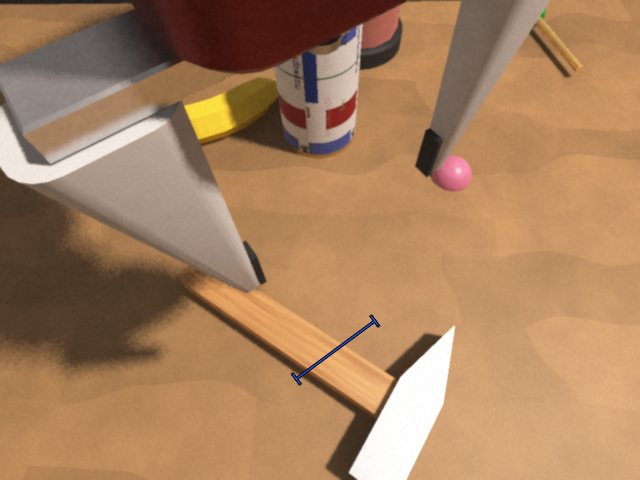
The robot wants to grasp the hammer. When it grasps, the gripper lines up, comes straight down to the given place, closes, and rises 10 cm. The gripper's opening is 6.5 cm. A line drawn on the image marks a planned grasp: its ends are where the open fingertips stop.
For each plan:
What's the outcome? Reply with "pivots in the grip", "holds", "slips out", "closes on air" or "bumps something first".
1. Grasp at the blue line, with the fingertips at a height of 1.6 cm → pivots in the grip
